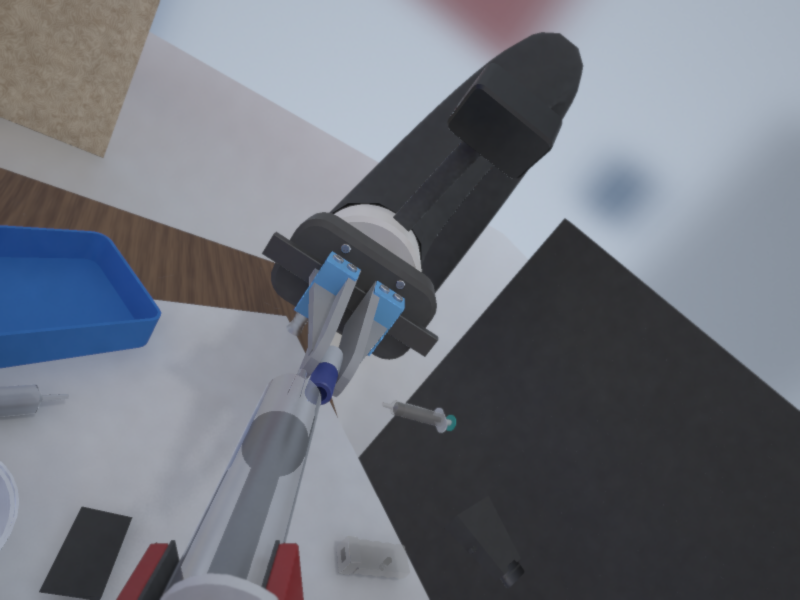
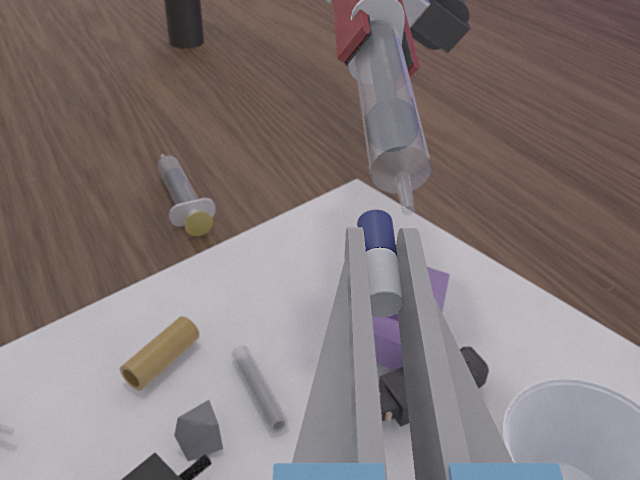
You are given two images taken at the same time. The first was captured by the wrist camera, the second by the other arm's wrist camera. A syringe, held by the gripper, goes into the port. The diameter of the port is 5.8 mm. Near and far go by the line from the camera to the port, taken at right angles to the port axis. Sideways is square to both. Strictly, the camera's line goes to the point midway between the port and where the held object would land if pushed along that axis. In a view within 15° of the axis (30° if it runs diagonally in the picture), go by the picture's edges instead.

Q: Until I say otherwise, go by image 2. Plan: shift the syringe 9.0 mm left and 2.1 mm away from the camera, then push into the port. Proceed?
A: Not yet. Swing the syringe's tail end 2° away from the camera, pivoting on its leading end. Then make that move, and guide it straight in.

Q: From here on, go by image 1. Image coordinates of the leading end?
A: (301, 373)

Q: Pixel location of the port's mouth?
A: (318, 394)

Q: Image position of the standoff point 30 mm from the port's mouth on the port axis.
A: (297, 452)

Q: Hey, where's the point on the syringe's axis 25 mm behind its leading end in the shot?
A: (286, 416)

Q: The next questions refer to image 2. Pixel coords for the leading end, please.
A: (408, 210)

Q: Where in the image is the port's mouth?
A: (374, 221)

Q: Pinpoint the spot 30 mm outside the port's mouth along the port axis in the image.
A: (367, 153)

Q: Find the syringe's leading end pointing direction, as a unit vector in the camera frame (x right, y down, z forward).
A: [0.04, 0.72, -0.69]

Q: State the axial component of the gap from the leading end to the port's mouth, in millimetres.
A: 0.2

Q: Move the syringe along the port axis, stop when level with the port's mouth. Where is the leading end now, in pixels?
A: (408, 211)

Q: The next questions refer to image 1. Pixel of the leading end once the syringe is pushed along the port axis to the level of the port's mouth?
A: (302, 372)
